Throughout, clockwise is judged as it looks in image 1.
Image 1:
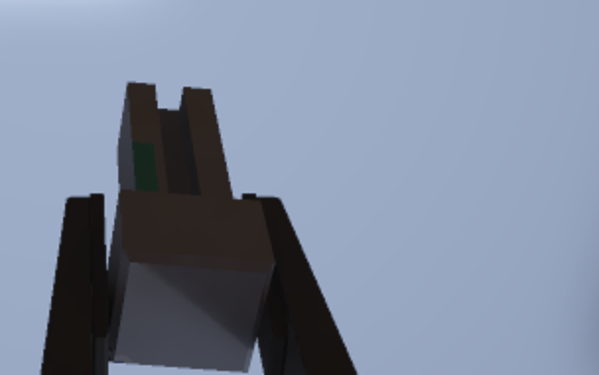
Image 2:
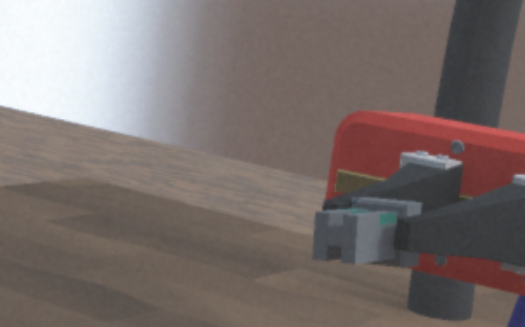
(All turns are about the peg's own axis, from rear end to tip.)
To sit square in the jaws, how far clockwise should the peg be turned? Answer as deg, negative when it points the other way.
-6
